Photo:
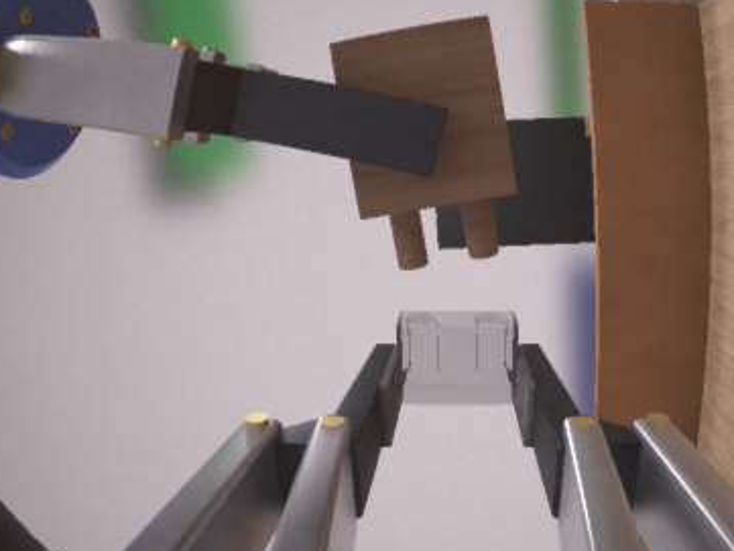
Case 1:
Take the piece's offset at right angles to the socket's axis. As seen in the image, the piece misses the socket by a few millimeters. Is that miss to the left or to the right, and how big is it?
To the left, 2.2 mm
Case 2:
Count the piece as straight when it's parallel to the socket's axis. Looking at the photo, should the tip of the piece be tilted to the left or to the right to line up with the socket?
To the left.
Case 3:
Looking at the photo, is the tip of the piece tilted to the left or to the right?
To the right.
